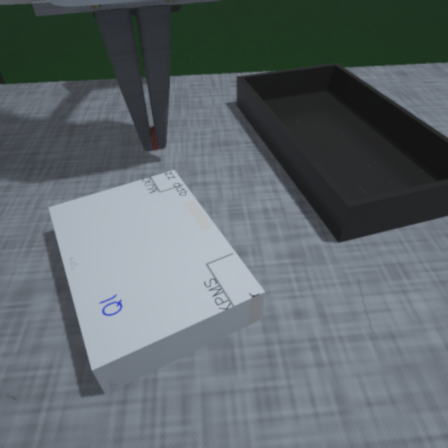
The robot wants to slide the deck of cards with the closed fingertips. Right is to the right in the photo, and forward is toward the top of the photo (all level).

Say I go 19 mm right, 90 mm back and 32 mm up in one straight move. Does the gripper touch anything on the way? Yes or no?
No
